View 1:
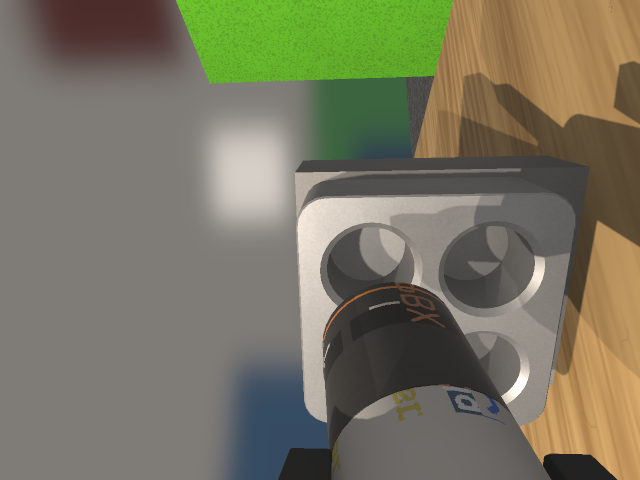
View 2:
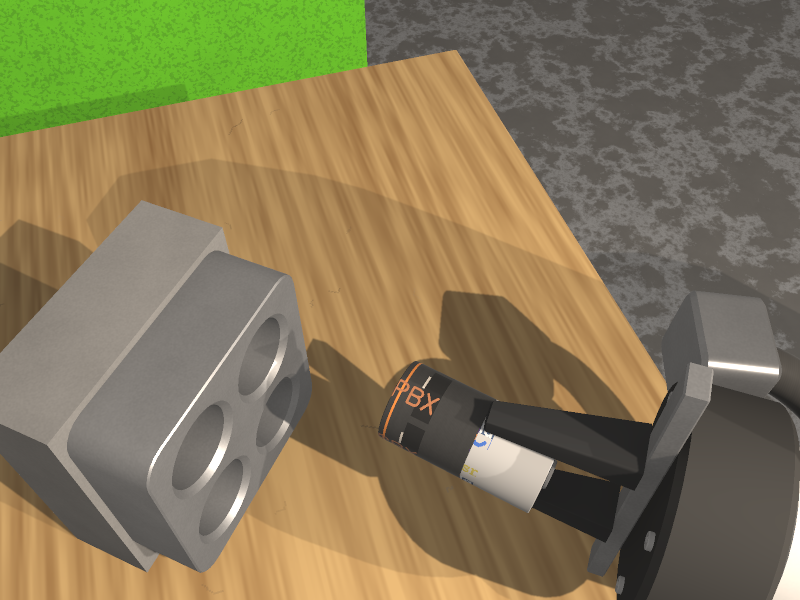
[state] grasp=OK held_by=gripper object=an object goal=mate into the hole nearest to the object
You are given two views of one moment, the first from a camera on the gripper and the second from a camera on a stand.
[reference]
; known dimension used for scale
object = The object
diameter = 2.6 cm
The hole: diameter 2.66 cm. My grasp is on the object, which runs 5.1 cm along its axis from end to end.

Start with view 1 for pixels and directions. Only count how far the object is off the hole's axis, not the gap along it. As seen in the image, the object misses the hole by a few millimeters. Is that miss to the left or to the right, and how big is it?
To the right, 1.5 mm
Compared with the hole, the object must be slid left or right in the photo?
Left
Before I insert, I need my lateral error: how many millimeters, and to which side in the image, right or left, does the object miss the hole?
1.5 mm, right
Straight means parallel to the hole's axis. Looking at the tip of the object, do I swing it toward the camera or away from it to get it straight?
Away
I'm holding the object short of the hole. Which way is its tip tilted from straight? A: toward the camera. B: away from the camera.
A
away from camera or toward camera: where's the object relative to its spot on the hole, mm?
toward camera, 3.9 mm
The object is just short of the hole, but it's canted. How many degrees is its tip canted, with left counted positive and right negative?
+4°
